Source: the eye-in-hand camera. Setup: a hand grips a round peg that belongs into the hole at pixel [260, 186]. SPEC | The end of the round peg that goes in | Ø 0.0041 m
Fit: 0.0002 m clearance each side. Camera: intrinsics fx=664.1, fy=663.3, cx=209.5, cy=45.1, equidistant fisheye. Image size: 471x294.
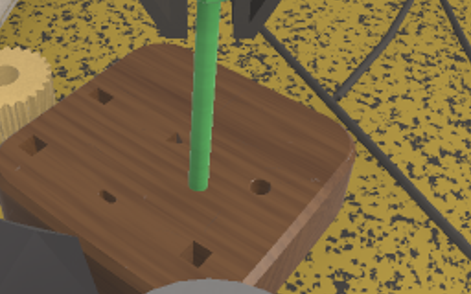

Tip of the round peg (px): [198, 184]
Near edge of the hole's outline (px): [259, 194]
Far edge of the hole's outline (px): [260, 178]
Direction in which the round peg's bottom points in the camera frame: [-0.05, 0.84, 0.54]
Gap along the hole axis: 2.1 mm
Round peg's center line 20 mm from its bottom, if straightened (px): [201, 114]
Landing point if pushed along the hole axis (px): [197, 190]
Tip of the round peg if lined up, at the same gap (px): [261, 180]
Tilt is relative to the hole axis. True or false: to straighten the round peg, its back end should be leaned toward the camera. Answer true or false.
true
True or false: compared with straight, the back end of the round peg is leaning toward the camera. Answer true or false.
false
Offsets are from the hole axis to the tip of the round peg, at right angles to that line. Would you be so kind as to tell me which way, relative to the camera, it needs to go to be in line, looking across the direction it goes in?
Away from the camera
